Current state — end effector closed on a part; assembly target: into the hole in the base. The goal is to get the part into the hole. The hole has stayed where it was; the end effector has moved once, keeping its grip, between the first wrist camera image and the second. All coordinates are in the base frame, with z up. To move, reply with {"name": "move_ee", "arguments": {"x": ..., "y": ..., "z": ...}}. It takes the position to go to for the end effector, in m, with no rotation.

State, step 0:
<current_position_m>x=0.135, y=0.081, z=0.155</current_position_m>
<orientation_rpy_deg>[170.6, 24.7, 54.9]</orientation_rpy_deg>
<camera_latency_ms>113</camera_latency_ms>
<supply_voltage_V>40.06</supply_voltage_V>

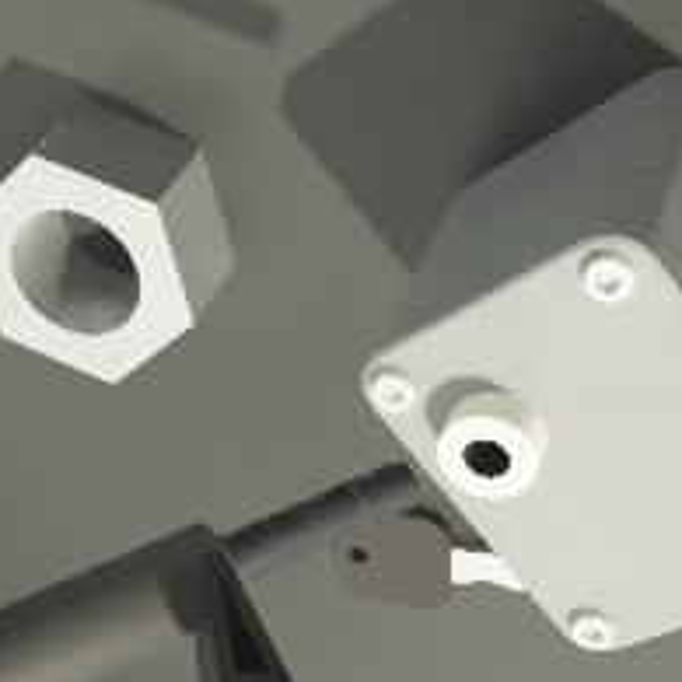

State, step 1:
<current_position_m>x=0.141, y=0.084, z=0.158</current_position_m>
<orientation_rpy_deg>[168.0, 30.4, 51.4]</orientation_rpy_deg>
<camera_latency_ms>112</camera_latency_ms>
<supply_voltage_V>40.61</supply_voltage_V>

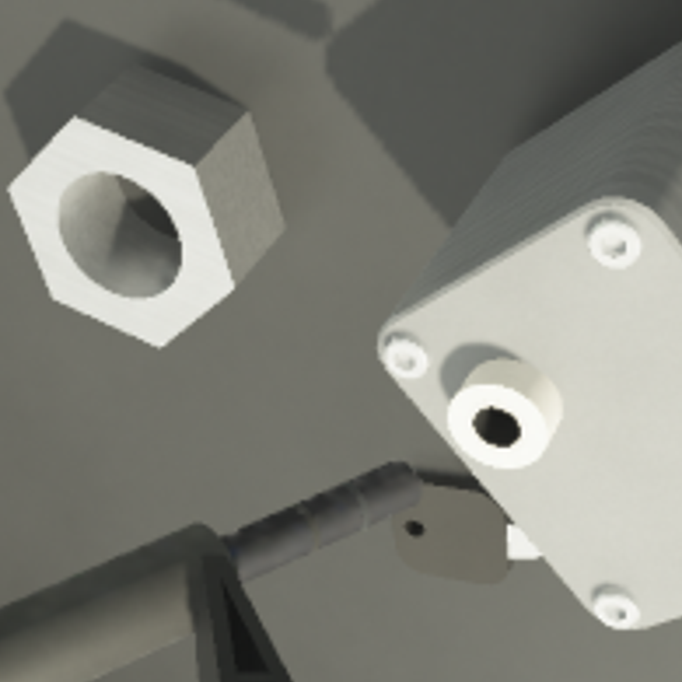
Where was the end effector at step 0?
x=0.135, y=0.081, z=0.155

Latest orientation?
[168.0, 30.4, 51.4]

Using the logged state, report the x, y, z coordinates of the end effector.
x=0.141, y=0.084, z=0.158
